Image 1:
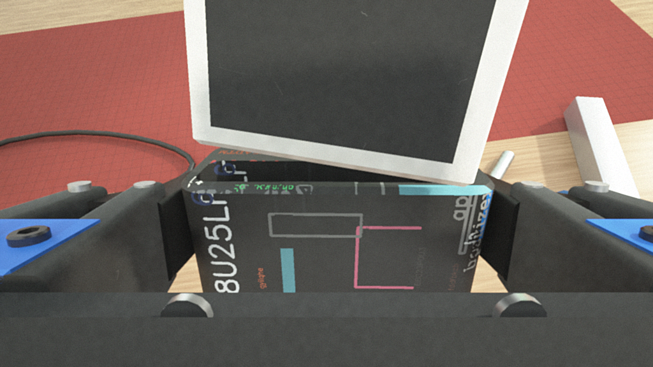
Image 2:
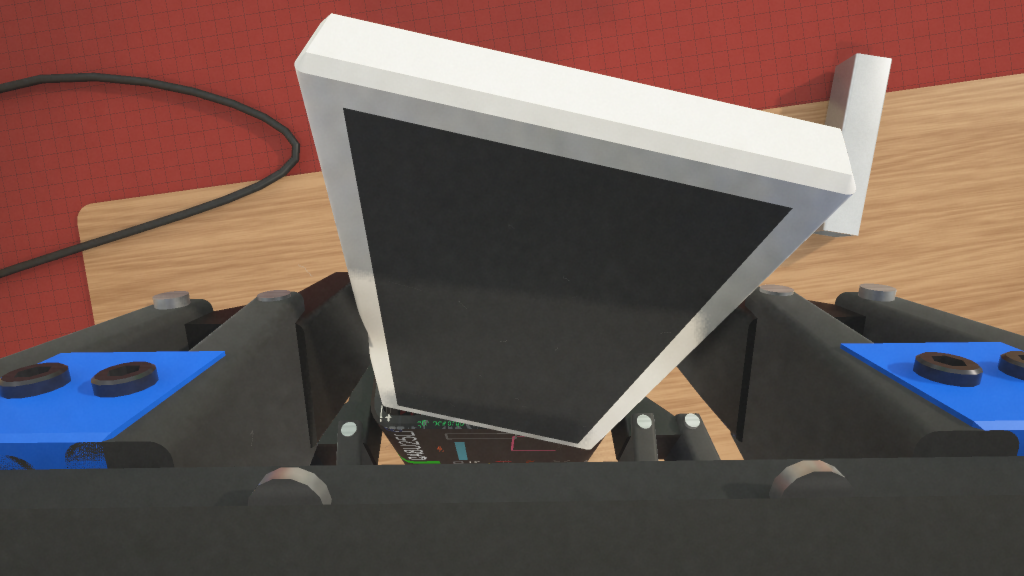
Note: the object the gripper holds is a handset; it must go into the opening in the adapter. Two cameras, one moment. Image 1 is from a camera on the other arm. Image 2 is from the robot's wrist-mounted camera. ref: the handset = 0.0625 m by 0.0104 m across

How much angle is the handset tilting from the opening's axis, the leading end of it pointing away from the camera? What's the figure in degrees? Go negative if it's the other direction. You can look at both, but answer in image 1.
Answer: 0
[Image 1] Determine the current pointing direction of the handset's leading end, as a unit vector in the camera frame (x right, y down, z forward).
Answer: [-0.10, 0.91, 0.40]
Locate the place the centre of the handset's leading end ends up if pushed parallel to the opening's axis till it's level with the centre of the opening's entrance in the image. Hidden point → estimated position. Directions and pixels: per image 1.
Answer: (327, 184)
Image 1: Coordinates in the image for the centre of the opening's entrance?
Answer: (328, 170)
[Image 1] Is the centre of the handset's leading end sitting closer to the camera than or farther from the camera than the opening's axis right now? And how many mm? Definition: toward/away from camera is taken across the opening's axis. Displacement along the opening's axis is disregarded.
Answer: closer, 8.7 mm
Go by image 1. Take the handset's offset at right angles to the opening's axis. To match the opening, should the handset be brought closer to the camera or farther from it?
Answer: Farther
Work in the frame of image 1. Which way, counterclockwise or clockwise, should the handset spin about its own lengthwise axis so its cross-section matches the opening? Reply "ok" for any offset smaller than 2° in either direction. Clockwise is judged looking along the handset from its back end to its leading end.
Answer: counterclockwise
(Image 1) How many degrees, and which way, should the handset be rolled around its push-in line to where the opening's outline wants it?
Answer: 11° counterclockwise.
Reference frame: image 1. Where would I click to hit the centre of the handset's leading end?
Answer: (327, 158)
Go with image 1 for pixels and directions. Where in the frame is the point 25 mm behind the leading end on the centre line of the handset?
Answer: (339, 41)
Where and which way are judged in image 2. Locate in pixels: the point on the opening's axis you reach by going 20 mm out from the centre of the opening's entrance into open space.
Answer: (490, 367)
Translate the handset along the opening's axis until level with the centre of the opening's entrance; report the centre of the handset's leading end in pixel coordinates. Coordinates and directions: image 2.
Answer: (490, 418)
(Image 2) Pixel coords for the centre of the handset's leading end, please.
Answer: (490, 412)
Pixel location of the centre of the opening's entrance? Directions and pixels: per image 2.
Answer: (490, 391)
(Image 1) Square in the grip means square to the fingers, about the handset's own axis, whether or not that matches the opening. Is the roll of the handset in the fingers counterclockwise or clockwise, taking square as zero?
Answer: clockwise
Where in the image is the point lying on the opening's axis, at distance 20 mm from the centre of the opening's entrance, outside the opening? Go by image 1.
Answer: (328, 92)
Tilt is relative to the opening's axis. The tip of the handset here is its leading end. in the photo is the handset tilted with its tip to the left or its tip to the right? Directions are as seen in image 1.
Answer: left
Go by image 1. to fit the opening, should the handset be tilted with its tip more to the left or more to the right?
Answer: right
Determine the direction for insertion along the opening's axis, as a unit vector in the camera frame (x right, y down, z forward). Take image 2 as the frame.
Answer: [-0.03, 0.51, 0.86]
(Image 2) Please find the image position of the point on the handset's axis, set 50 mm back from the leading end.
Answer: (511, 339)
